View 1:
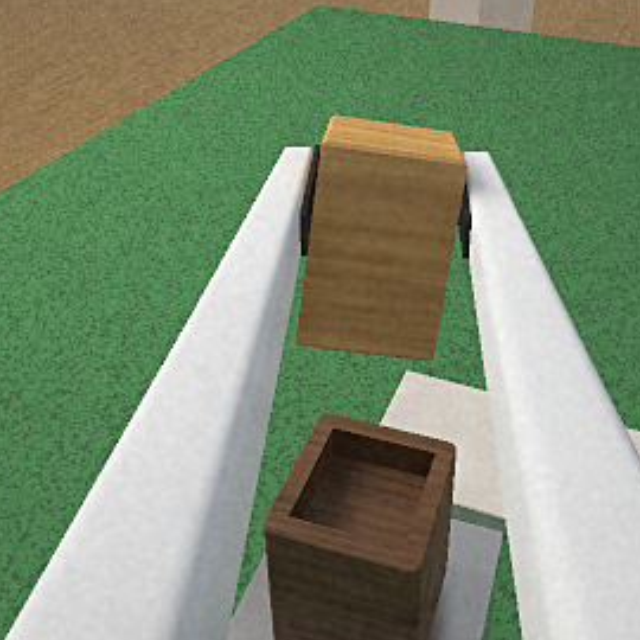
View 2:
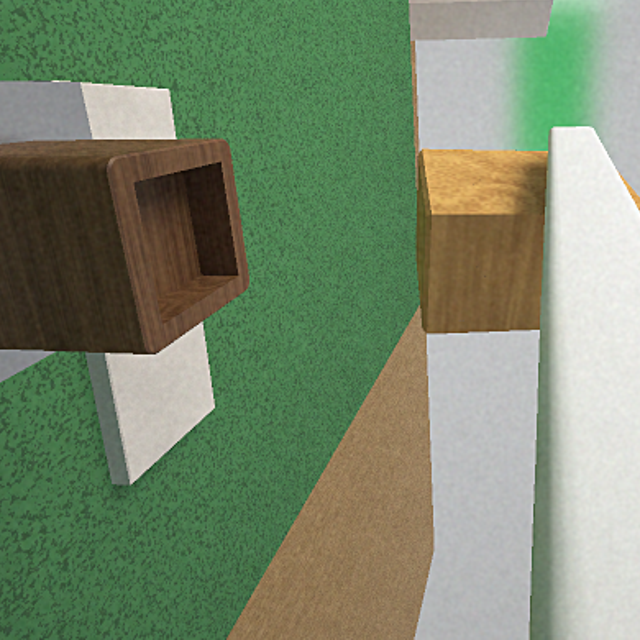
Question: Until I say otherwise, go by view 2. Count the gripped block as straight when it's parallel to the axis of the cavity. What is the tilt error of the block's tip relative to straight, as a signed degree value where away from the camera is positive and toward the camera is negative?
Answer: -15°
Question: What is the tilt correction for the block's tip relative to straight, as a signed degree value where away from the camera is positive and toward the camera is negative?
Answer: +15°
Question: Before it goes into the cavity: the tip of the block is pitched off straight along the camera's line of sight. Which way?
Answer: Toward the lens
